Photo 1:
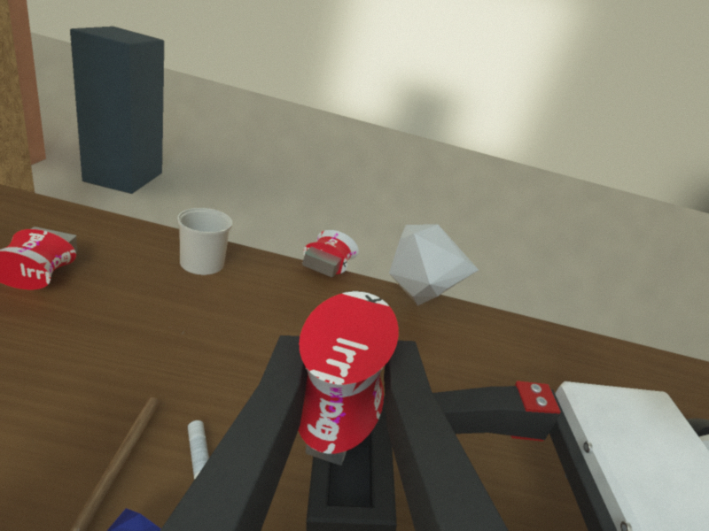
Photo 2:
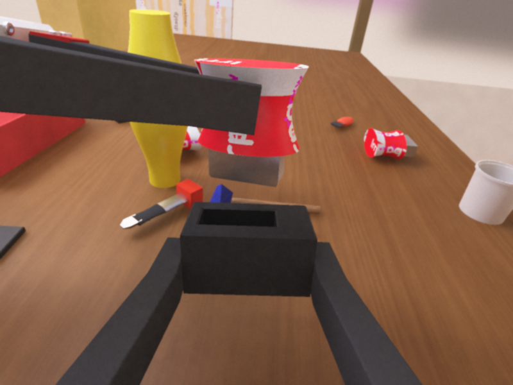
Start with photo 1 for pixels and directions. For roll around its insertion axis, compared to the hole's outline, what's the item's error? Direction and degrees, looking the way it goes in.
Clockwise 15°

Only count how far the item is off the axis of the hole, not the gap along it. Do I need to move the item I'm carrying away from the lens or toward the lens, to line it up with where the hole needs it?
I need to move it toward the lens.

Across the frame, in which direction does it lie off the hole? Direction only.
left

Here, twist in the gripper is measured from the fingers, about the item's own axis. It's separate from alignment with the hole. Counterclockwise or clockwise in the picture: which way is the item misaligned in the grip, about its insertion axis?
clockwise

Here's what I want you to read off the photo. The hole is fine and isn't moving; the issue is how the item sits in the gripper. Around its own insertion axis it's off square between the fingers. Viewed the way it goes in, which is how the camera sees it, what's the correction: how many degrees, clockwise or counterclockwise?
15 degrees counterclockwise

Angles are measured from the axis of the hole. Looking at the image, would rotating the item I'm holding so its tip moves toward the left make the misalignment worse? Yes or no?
Yes

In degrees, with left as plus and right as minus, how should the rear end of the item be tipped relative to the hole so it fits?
+4°

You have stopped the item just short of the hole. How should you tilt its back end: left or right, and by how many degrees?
Left, 4°
